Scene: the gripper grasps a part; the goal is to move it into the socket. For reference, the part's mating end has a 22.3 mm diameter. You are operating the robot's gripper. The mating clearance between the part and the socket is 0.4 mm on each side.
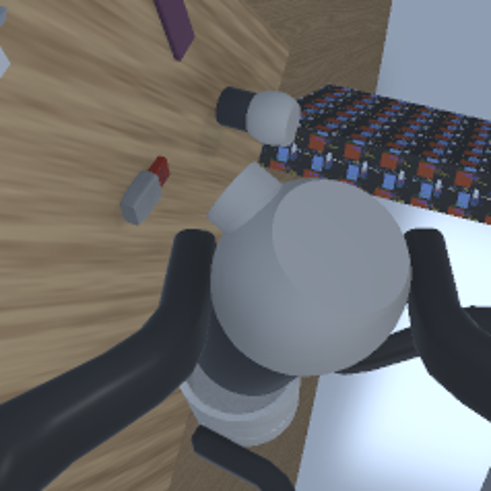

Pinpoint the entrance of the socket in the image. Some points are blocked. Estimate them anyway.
[237, 360]
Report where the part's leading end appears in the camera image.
[245, 340]
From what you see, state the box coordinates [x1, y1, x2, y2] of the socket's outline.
[182, 310, 292, 412]
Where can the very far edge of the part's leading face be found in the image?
[237, 289]
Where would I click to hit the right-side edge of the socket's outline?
[291, 351]
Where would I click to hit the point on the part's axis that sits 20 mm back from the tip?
[285, 301]
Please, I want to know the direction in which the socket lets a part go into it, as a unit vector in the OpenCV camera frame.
[-0.04, 0.64, 0.77]
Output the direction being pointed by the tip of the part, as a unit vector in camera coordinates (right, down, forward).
[-0.40, 0.61, 0.68]
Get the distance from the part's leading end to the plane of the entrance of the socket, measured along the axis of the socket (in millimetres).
18
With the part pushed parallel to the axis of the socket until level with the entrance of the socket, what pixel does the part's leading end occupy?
[250, 367]
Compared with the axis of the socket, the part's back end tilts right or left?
right
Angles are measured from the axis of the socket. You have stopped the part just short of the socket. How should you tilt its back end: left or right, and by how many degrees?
Left, 22°
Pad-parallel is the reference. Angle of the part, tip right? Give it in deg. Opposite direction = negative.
-24
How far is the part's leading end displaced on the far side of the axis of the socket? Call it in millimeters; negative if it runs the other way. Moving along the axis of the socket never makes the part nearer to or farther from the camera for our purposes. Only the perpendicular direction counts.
-2
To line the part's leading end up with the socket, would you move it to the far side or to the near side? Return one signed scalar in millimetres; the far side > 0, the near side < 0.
2
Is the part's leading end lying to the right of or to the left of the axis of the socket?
right
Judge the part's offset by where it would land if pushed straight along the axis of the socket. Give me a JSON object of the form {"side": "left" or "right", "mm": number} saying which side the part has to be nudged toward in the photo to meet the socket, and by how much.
{"side": "left", "mm": 2}
